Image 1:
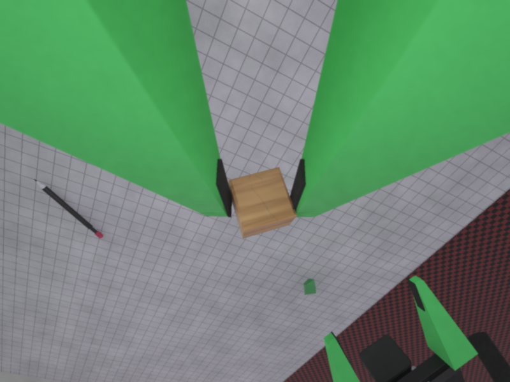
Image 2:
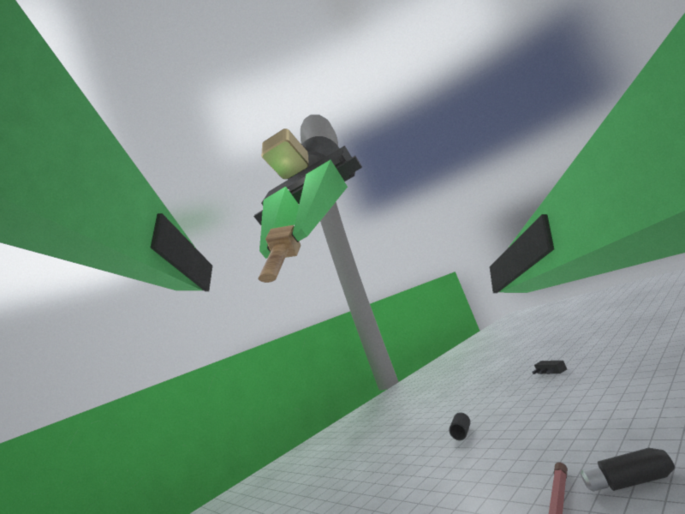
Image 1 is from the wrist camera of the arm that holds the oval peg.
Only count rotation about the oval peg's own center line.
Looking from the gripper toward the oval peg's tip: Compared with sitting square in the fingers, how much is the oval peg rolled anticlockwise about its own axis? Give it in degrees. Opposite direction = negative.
+18

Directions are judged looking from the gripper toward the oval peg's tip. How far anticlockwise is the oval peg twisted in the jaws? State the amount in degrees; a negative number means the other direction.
+18
